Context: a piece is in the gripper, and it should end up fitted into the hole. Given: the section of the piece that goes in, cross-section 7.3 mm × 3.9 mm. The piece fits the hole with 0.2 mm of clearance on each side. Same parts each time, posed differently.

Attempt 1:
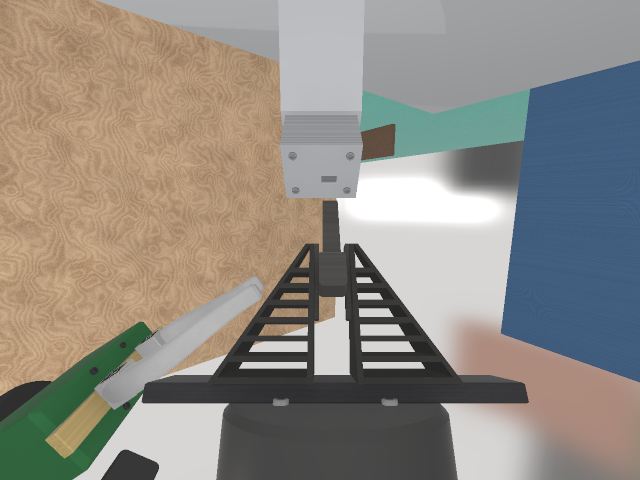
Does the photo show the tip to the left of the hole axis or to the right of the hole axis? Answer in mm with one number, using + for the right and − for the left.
0.0
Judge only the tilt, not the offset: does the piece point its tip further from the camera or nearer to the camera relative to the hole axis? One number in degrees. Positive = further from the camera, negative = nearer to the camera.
0
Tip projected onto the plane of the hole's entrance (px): (329, 179)

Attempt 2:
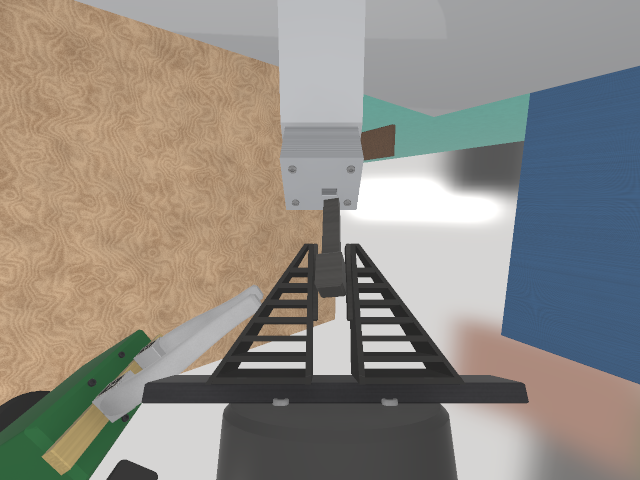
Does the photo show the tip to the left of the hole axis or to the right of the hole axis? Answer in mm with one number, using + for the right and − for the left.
1.0
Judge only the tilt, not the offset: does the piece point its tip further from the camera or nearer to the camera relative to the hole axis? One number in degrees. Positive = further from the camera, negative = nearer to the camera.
-2
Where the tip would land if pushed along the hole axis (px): (331, 185)

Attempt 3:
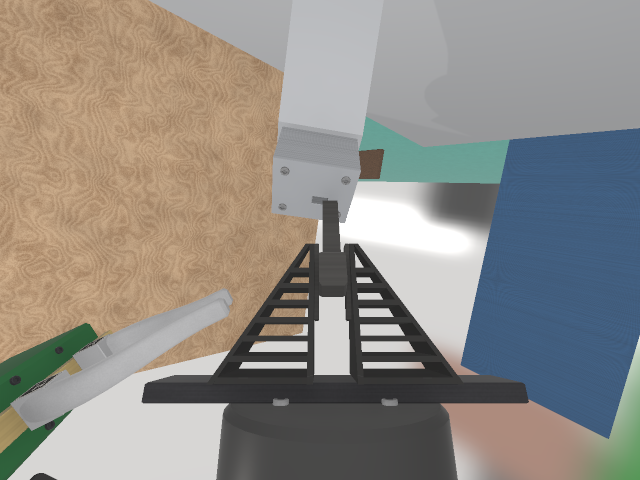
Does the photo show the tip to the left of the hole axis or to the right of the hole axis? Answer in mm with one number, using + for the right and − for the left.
4.9
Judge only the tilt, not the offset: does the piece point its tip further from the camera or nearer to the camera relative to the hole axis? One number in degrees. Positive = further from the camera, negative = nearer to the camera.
-3
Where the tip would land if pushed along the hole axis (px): (329, 199)

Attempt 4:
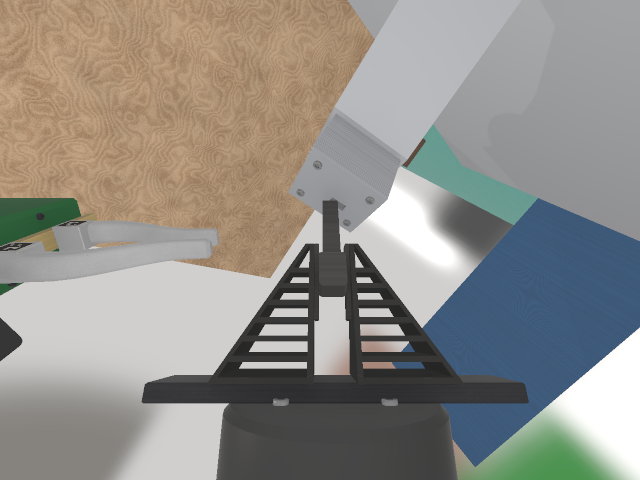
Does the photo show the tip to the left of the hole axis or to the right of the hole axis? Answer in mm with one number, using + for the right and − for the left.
-3.5
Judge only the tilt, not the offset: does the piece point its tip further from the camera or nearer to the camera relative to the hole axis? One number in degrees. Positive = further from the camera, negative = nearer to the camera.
9
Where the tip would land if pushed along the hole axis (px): (330, 201)

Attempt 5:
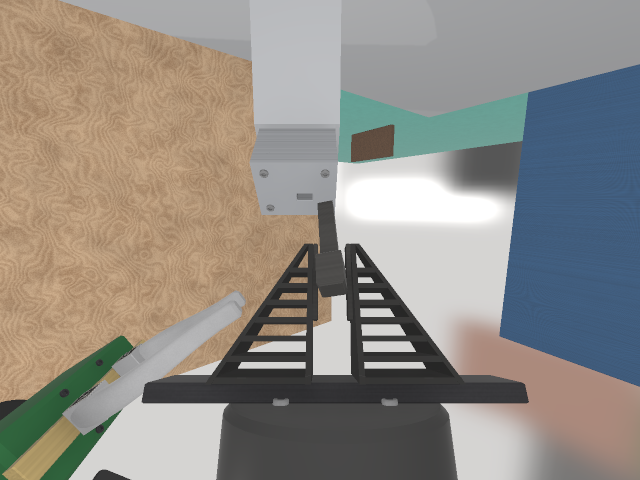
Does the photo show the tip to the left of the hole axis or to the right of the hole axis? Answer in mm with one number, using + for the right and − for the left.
10.2
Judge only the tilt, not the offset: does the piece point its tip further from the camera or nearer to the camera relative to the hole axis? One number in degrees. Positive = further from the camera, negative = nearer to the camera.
1
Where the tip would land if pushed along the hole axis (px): (325, 197)

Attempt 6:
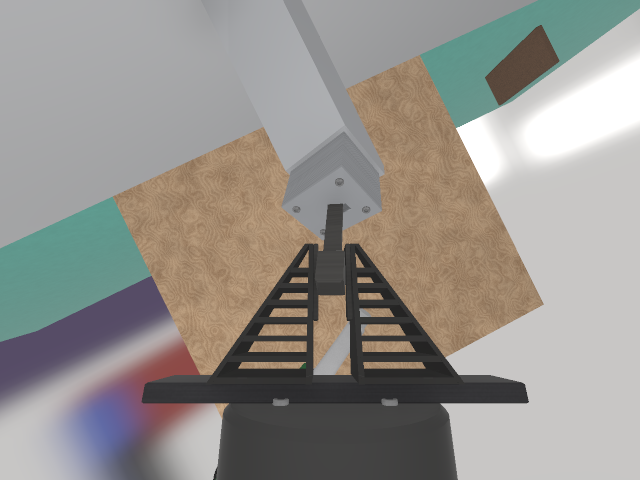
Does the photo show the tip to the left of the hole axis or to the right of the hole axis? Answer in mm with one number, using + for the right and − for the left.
-3.2
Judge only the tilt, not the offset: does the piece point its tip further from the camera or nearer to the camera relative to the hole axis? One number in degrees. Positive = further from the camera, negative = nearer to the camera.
5
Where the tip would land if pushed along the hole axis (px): (335, 204)

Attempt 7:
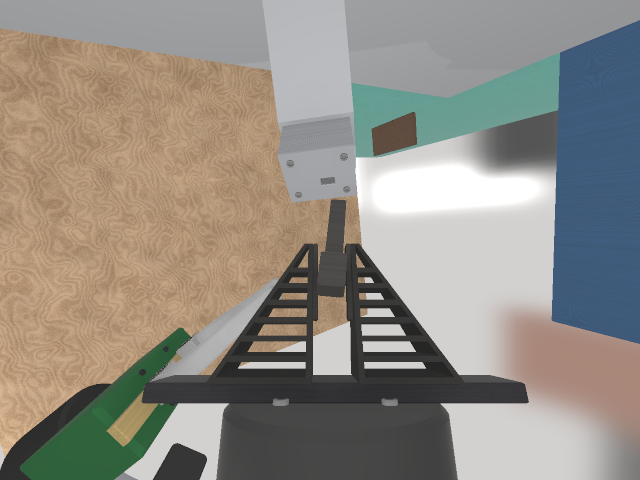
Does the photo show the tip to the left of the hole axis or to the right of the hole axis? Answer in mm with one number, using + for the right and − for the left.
4.8
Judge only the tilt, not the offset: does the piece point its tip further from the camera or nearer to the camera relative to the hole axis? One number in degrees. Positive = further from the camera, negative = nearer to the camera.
-1
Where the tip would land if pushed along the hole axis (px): (336, 172)
